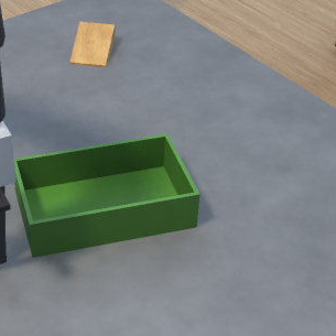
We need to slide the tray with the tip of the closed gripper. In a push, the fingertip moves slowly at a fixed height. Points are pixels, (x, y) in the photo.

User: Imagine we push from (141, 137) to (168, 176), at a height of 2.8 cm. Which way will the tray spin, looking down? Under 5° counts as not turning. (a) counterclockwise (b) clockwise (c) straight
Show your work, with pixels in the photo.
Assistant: In the photo, it goes mostly down.
The center of mass is at (103, 197). Projected to the push's height, it's at (103, 187).
The push's line passes right of the center of mass.
Pushing down, right of the center of mass, turns it clockwise.
Answer: b
